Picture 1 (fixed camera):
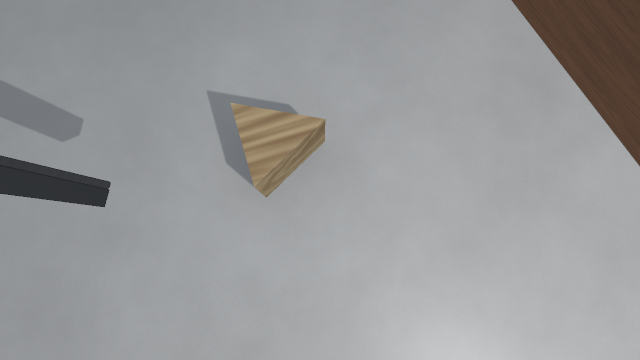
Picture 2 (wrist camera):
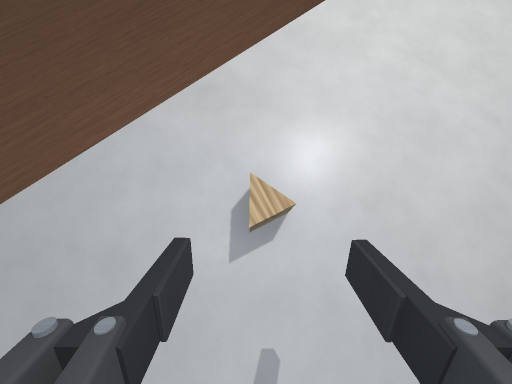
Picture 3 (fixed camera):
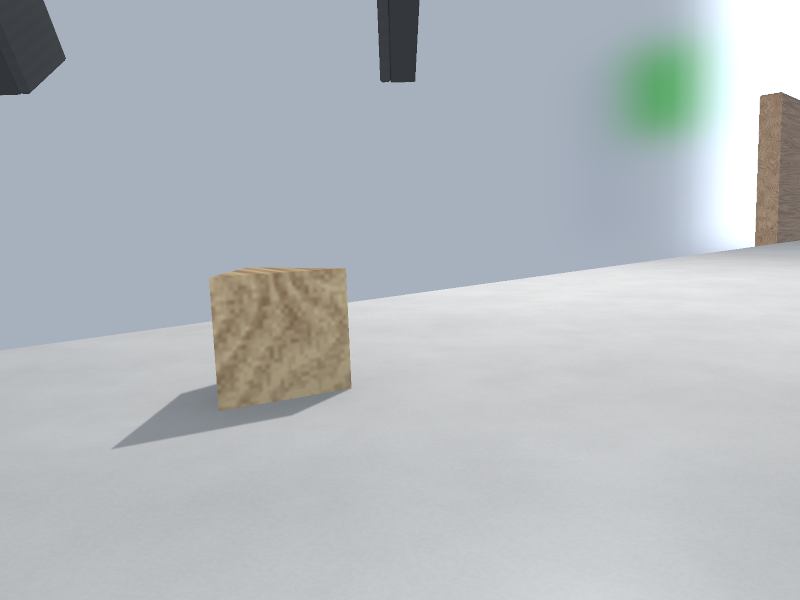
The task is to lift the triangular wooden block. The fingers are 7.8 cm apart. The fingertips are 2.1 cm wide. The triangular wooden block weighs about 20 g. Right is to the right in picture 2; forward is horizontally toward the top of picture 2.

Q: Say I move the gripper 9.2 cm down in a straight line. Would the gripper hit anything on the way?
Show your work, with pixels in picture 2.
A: Path of the gripper's tip: (270, 257) to (261, 255)
Height above the table: 8.9 cm to -0.3 cm
After 8.5 cm, a finger hits the table at (215, 265).
Answer: Yes
